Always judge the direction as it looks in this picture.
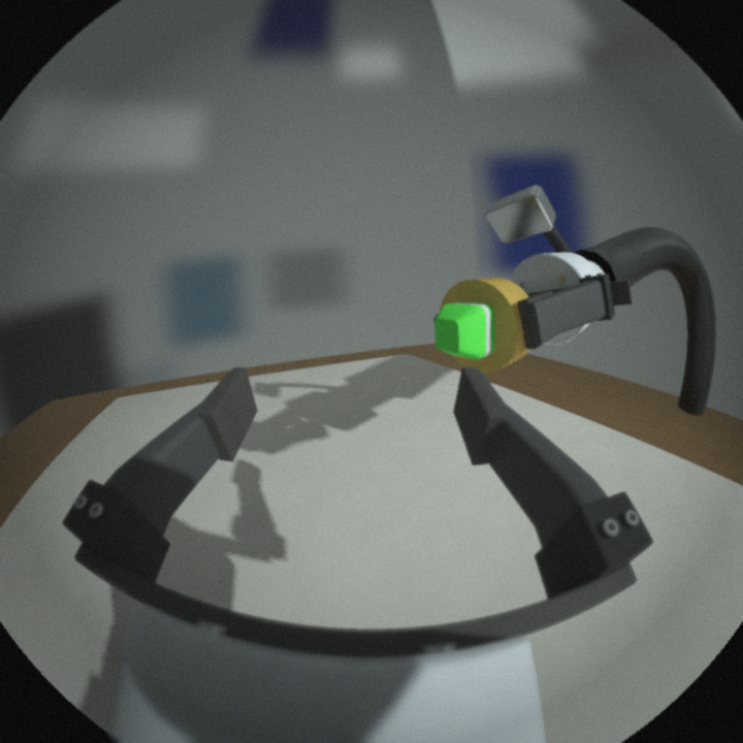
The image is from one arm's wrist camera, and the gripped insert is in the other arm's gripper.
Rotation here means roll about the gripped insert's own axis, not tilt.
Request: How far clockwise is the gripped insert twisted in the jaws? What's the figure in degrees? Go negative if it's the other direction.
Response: 11
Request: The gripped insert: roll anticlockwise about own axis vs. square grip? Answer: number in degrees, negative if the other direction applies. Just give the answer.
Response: -11
